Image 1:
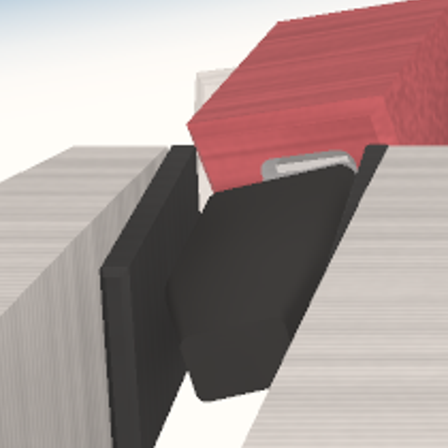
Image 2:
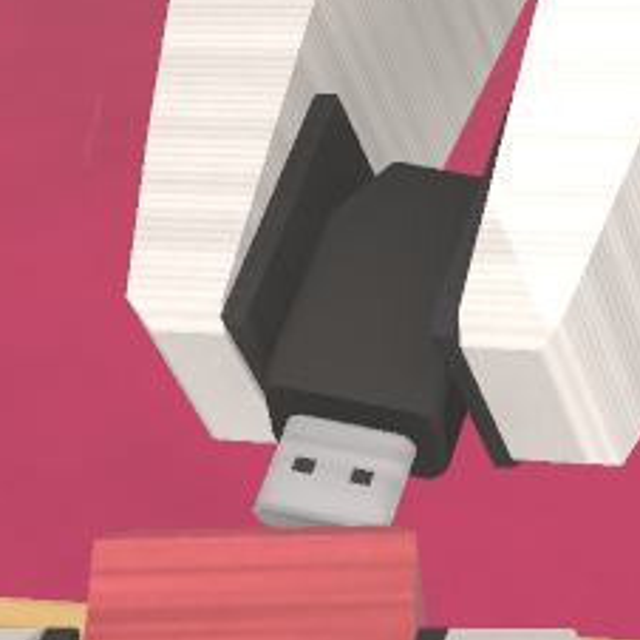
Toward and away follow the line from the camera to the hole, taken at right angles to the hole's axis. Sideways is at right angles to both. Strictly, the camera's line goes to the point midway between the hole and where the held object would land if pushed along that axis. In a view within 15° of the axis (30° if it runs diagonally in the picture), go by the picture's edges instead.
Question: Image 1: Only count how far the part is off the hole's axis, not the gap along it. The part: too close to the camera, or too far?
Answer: Too close
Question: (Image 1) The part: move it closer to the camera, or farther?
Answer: Farther
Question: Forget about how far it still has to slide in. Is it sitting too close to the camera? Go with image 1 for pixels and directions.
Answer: Yes
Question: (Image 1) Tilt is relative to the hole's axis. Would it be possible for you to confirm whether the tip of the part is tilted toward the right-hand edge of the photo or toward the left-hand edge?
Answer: It is tilted toward the left-hand edge.
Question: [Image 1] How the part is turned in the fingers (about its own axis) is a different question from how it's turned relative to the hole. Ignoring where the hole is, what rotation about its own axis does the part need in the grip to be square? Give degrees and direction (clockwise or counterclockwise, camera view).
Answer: 14° clockwise
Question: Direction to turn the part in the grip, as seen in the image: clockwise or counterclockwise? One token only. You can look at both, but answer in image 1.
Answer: clockwise
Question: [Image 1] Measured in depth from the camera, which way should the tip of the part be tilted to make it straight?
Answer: Toward the camera
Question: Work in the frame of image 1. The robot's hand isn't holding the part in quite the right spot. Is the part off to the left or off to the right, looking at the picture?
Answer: It's off to the right.
